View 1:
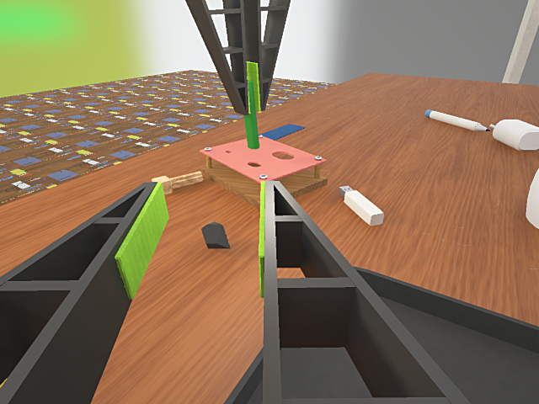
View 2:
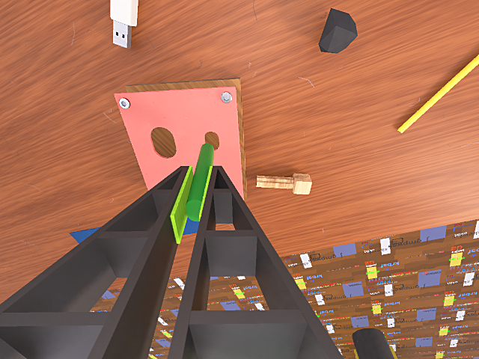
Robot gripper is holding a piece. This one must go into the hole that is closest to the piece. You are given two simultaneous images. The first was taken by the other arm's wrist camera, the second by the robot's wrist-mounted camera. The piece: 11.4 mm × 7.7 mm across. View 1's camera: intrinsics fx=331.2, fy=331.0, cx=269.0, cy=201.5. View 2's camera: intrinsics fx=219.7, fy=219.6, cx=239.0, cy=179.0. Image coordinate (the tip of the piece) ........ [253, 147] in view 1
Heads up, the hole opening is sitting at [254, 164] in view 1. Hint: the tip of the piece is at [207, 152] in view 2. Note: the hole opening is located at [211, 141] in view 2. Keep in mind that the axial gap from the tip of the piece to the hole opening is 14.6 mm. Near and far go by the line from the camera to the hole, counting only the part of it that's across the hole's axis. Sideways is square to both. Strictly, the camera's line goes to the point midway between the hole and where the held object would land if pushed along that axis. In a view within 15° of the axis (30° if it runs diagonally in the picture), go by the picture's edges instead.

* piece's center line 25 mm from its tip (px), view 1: [250, 116]
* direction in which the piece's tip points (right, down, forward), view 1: [0.09, 0.86, 0.51]
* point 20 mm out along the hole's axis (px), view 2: [205, 155]
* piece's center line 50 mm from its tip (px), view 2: [196, 208]
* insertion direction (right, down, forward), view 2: [0.07, -0.54, 0.84]
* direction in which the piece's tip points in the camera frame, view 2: [-0.03, -0.55, 0.83]
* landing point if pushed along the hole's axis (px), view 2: [211, 142]
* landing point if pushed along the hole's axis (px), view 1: [254, 163]
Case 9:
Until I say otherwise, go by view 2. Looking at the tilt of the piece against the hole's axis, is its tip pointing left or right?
left
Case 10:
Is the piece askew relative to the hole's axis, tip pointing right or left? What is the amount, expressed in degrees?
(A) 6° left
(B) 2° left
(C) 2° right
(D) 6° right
A
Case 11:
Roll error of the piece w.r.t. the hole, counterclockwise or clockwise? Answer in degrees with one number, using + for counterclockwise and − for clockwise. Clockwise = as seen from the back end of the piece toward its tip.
-3
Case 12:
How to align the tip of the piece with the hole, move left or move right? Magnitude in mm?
left, 0.3 mm
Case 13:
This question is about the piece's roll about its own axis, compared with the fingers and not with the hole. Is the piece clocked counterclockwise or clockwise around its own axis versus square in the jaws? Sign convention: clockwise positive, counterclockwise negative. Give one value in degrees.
0
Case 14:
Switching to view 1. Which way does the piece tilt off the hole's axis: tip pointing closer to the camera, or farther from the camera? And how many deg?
farther, 2°
